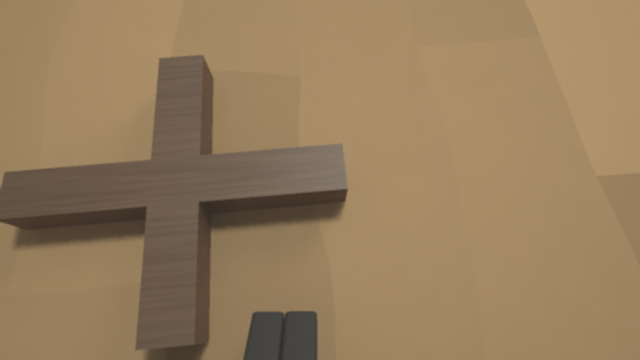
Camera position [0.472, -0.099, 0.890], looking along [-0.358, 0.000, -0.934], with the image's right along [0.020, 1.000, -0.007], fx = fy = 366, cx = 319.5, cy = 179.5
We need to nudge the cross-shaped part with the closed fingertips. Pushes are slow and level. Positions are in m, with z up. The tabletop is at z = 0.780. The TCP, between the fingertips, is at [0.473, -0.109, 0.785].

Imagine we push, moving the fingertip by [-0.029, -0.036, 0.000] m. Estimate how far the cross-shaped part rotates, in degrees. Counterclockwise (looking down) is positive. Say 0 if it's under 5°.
-25

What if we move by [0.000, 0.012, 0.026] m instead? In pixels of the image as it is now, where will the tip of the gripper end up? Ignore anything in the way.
[332, 325]
